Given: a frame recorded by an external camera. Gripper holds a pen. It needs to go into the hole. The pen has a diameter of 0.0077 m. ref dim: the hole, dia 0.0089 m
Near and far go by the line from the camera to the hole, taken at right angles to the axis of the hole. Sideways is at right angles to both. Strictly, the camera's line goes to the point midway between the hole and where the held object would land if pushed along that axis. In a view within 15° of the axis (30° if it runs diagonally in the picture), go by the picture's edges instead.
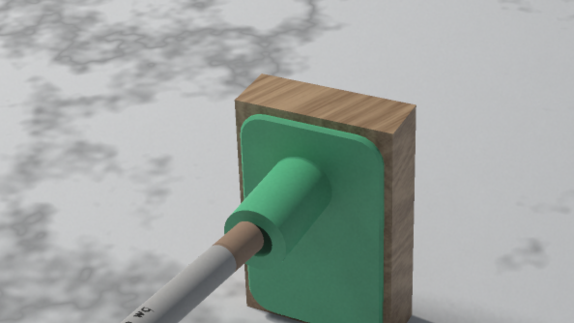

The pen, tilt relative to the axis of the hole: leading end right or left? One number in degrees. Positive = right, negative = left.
+6
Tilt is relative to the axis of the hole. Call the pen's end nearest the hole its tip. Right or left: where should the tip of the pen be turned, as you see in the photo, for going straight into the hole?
left
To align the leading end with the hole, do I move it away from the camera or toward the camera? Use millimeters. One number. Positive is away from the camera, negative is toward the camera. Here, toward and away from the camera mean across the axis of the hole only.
+2.3
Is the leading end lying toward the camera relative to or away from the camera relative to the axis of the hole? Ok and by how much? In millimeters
toward, 2.3 mm
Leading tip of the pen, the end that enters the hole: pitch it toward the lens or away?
Toward the lens
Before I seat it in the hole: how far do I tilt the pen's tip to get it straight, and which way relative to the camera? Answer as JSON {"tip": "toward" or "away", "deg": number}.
{"tip": "toward", "deg": 2}
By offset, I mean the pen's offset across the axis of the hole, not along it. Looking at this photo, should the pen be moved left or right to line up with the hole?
It should be moved right.
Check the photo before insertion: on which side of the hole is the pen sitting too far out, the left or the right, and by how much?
The left, 1.4 mm
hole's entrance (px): (254, 240)
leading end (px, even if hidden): (251, 234)
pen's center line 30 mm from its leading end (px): (177, 299)
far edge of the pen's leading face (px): (245, 241)
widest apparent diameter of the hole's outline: 39 px
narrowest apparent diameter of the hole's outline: 28 px
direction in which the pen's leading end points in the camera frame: [0.53, -0.38, 0.76]
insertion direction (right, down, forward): [0.47, -0.46, 0.75]
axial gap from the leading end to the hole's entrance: 1.6 mm
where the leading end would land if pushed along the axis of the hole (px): (254, 230)
